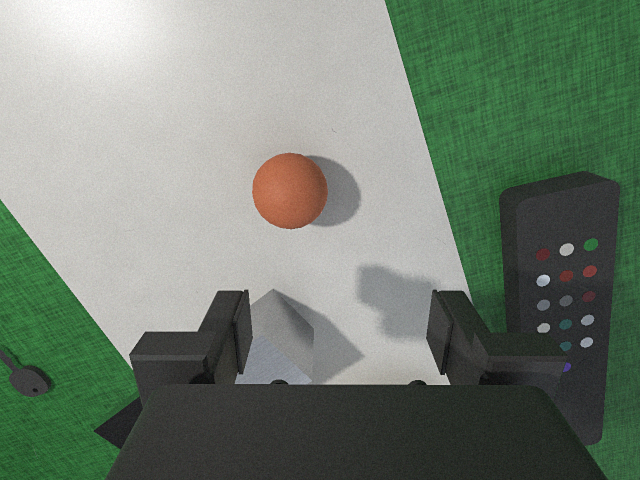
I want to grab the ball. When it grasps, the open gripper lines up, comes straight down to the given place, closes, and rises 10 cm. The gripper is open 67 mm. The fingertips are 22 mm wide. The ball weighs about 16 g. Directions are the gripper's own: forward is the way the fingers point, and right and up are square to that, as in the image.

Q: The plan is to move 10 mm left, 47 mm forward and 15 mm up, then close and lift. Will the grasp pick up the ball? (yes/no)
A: no
